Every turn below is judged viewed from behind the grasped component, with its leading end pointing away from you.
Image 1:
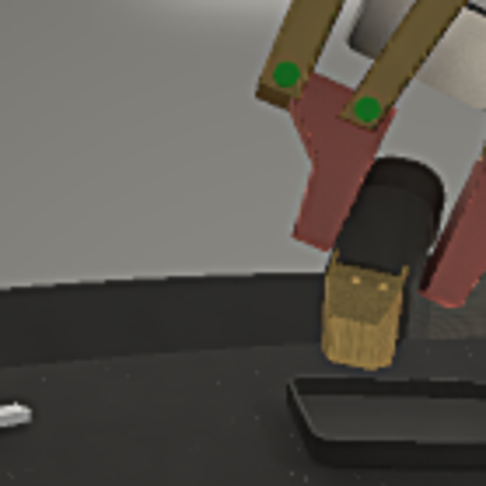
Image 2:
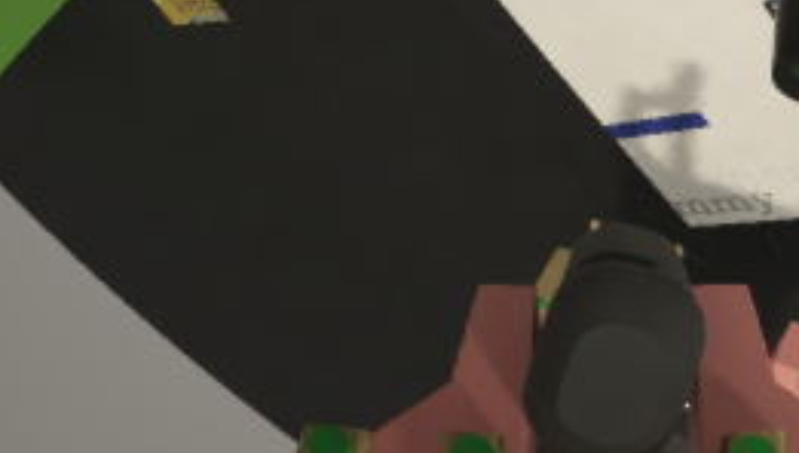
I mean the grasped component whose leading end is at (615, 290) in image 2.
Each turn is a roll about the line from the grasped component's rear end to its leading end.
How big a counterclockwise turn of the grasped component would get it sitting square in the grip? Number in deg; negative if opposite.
17

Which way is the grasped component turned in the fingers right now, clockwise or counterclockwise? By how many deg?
17° clockwise
